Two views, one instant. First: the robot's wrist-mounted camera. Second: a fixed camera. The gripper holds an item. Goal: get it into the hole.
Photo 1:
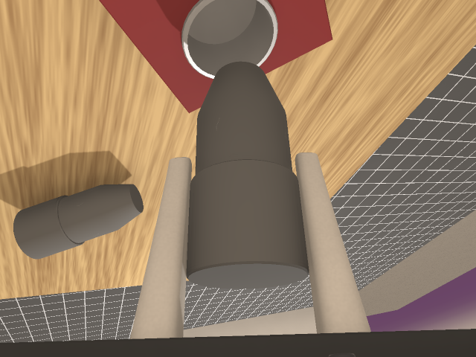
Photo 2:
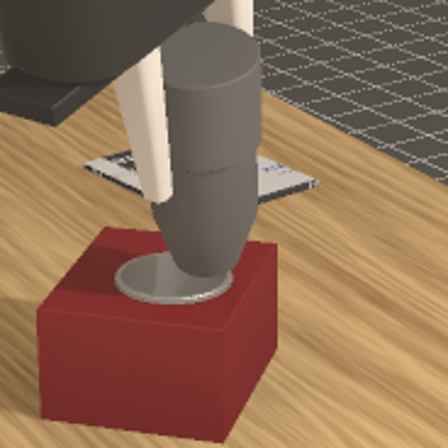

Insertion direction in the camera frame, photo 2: [0.06, 0.92, 0.40]
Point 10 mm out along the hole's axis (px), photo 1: (238,56)
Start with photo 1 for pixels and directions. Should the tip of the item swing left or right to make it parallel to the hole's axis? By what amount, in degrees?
Left, 15°
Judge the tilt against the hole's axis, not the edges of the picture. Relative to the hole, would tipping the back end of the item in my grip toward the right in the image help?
Yes
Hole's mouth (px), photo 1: (231,39)
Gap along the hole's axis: 8.3 mm
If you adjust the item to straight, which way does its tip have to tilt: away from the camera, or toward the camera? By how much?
Away from the camera, 4 degrees
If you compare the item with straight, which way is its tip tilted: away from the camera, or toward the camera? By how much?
Toward the camera, 4 degrees
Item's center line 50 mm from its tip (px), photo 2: (201,115)
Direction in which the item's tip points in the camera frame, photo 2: [0.11, 0.78, 0.62]
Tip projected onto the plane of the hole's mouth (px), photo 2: (206,283)
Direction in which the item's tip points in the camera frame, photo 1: [-0.03, -0.89, 0.46]
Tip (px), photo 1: (240,81)
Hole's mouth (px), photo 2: (173,274)
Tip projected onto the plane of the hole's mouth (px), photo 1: (234,67)
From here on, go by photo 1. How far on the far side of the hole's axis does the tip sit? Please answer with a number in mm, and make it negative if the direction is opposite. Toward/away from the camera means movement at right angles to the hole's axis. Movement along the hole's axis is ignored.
11.3
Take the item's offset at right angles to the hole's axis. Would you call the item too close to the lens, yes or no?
No
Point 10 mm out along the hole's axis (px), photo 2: (172,243)
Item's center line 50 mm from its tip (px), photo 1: (245,208)
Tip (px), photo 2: (206,256)
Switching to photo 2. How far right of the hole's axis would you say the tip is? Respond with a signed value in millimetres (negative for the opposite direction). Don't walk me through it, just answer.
9.7
